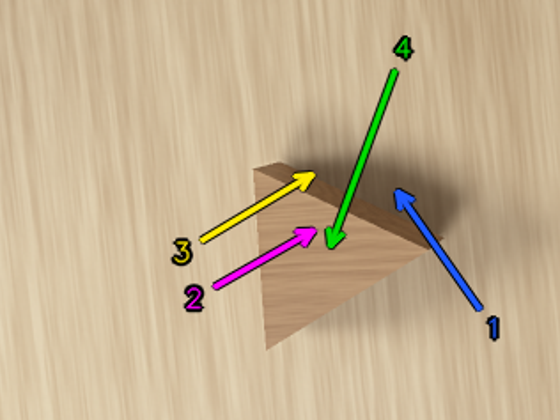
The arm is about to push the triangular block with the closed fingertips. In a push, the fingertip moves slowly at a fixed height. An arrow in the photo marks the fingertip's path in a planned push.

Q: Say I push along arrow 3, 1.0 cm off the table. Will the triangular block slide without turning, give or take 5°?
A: No
